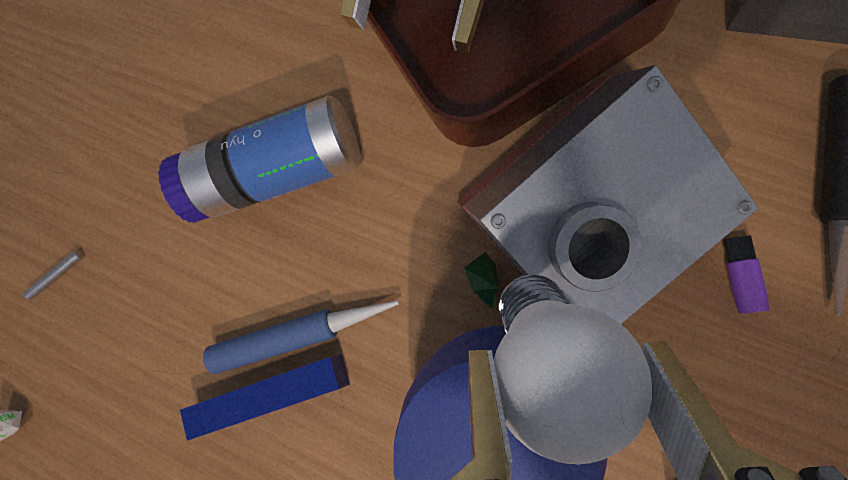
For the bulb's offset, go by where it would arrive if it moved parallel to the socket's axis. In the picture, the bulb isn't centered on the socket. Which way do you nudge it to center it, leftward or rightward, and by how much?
Rightward, 33.8 mm
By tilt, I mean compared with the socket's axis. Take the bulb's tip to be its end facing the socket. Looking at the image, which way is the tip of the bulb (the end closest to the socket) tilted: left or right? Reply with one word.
right
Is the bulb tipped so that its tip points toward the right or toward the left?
Its tip points toward the right.
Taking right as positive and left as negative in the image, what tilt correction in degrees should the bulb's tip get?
-4°
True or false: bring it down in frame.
False
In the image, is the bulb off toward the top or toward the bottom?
Bottom
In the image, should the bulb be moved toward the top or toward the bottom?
Top
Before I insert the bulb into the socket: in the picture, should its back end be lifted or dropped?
Lifted
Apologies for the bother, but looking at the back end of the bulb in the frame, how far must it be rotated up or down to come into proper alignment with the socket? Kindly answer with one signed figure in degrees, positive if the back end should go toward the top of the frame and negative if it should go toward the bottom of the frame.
+6°
